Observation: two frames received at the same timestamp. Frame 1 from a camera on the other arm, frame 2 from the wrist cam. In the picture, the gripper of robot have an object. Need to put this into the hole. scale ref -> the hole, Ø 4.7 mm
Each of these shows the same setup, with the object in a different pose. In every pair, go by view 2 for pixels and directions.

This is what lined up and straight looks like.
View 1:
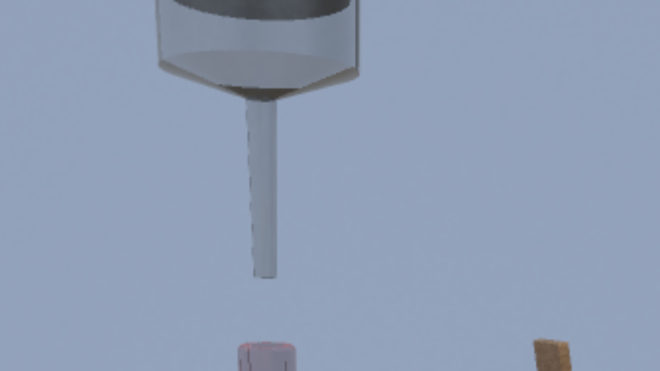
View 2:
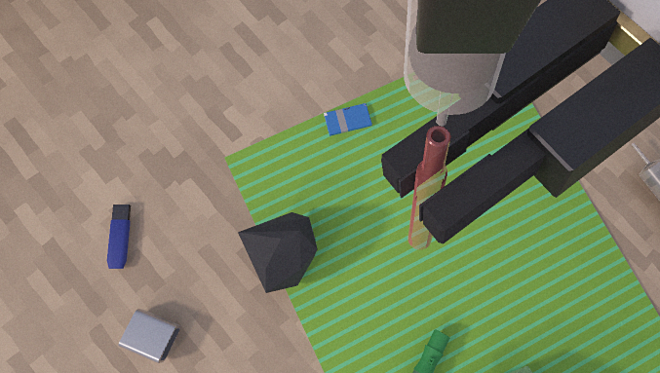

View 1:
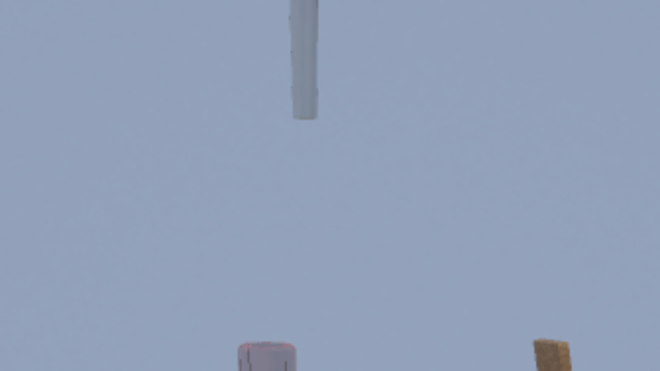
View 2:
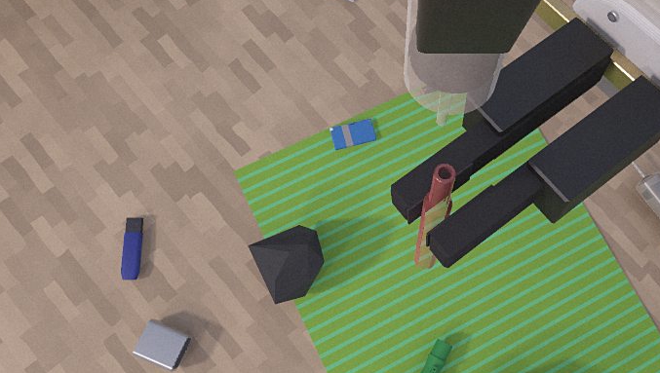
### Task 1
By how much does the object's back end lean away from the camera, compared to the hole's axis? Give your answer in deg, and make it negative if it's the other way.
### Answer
0
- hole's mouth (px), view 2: (445, 172)
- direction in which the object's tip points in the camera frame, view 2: [0.00, 0.44, 0.90]
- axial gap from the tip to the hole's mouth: 27 mm

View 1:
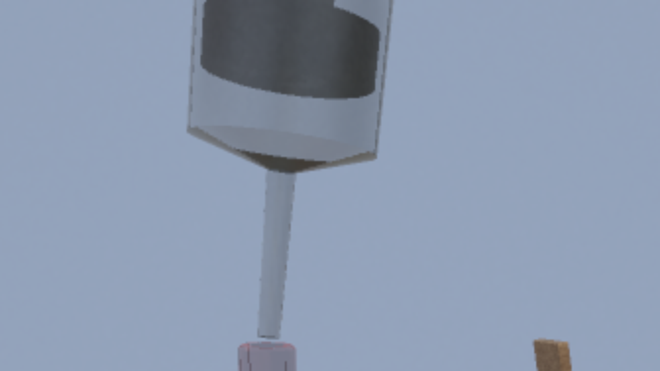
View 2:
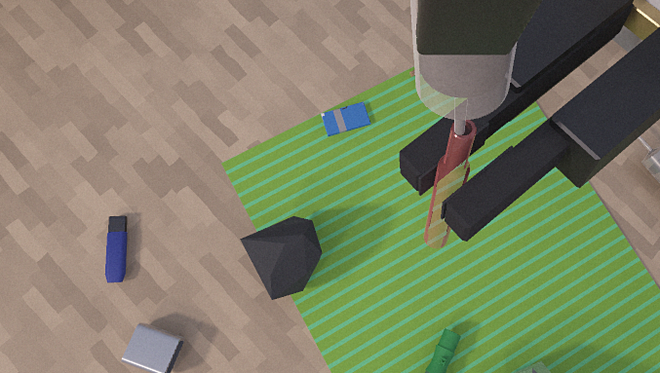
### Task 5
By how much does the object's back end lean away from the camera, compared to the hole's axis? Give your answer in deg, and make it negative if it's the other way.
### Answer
1
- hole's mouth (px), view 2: (464, 128)
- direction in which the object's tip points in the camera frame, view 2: [0.09, 0.48, 0.87]
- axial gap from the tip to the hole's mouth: 1 mm

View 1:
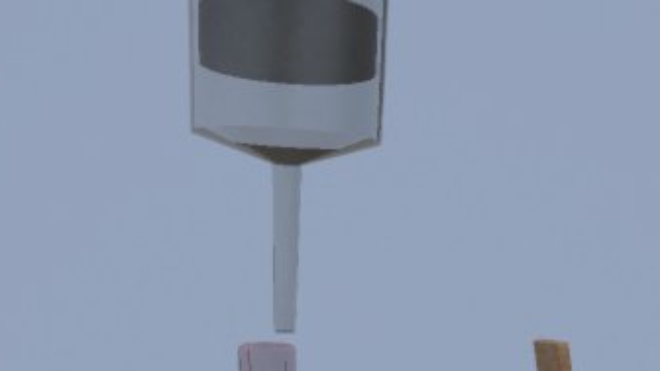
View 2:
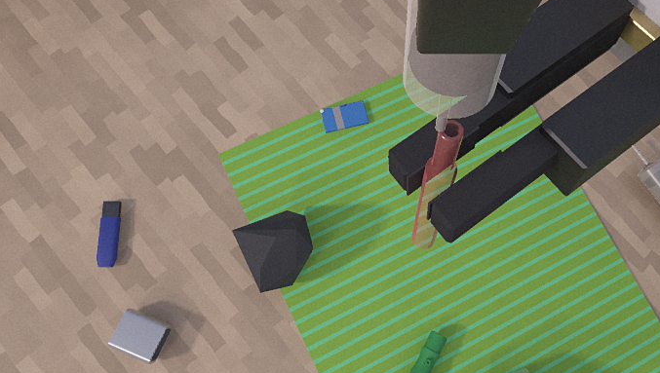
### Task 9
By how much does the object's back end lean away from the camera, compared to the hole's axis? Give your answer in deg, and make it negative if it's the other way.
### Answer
1
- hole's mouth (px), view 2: (451, 130)
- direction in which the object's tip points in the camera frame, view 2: [-0.01, 0.46, 0.89]
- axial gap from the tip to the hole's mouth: 1 mm

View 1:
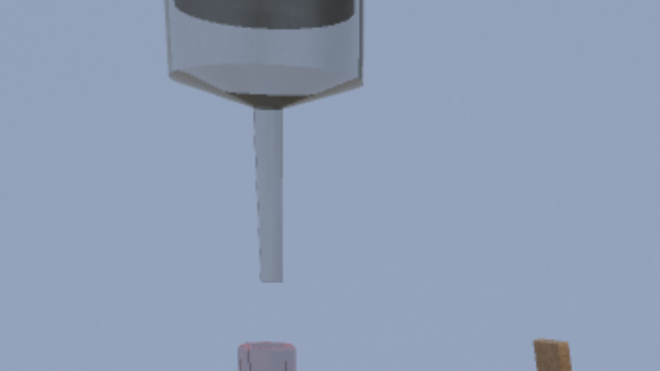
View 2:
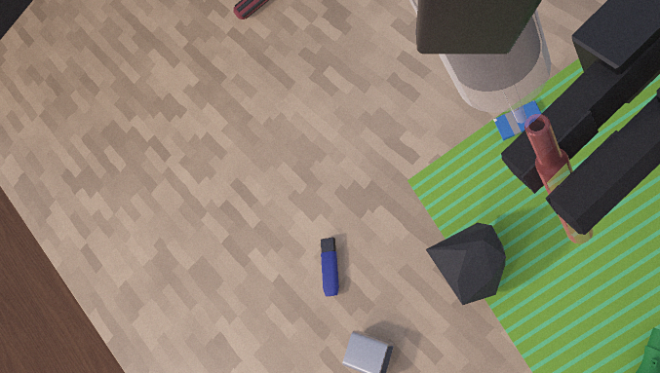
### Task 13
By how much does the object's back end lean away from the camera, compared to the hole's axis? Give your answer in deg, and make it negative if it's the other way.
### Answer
0
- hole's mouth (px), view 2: (536, 124)
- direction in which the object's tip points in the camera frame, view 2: [0.39, 0.43, 0.81]
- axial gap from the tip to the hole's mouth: 8 mm

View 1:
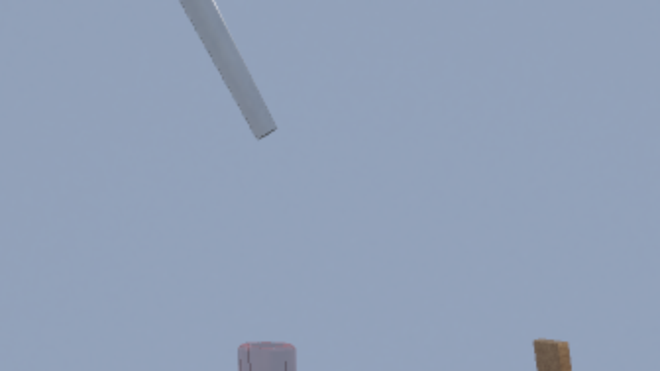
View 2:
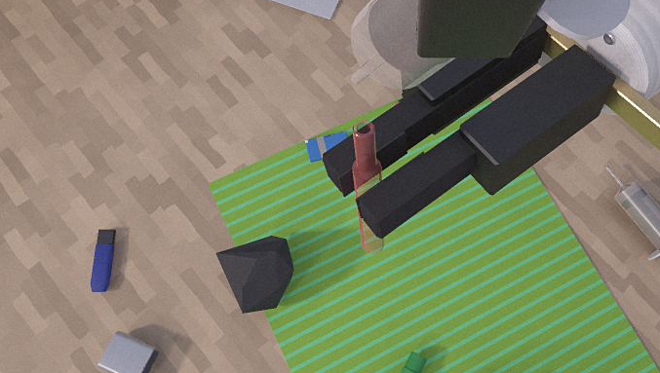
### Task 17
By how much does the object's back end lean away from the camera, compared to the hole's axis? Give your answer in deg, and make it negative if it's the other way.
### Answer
-18
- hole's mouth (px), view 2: (363, 128)
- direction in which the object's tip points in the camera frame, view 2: [-0.44, 0.24, 0.87]
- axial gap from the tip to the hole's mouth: 25 mm
